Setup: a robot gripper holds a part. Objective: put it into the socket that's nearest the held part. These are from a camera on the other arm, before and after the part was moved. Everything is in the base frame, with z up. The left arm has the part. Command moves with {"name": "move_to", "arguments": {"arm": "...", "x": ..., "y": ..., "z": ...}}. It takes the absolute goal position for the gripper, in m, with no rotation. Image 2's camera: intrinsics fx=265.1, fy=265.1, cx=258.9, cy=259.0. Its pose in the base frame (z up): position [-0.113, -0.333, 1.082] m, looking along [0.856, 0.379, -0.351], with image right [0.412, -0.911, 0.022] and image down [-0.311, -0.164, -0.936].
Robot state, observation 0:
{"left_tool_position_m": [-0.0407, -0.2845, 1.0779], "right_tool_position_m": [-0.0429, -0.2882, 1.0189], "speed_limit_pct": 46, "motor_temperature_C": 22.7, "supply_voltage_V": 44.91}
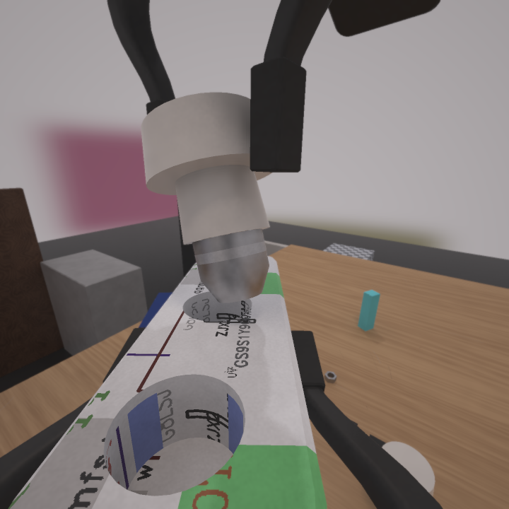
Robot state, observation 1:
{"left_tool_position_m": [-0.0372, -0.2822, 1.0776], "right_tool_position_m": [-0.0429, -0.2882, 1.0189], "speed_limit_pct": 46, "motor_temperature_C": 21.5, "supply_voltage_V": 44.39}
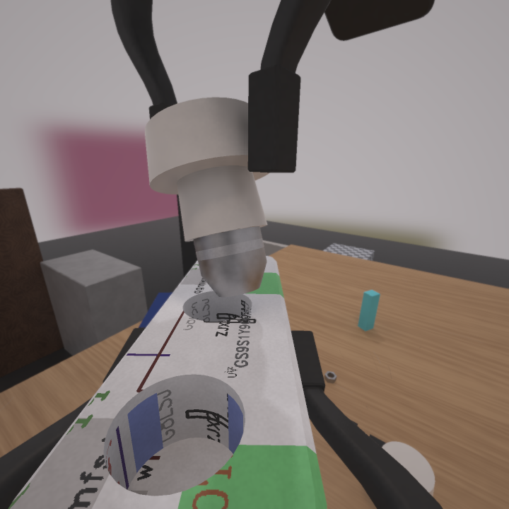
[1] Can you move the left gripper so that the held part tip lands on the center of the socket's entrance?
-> {"name": "move_to", "arguments": {"arm": "left", "x": -0.0345, "y": -0.2719, "z": 1.0685}}
